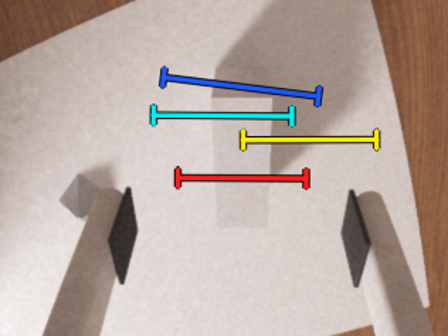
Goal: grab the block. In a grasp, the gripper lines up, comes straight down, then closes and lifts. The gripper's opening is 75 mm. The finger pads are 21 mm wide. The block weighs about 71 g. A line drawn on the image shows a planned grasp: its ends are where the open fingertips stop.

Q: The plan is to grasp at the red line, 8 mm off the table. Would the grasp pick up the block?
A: Yes
